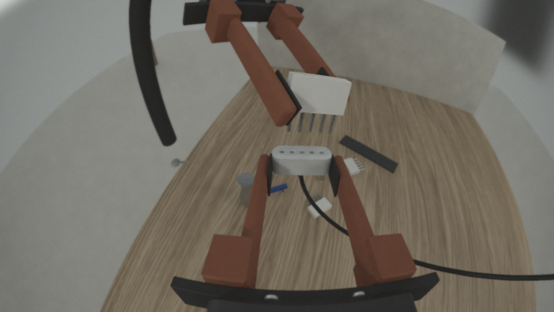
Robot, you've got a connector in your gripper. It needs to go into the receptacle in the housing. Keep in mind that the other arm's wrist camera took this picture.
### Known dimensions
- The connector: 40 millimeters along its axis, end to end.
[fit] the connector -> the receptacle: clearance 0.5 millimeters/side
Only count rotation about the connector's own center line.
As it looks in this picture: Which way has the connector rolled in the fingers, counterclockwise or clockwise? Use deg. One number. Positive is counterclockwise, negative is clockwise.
-24
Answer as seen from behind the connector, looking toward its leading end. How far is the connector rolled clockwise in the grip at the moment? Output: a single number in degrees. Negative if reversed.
24
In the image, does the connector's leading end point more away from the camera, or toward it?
away
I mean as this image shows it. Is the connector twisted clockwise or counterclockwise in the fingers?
clockwise
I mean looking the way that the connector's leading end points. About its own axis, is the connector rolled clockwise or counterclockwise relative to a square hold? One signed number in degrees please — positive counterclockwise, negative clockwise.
-24
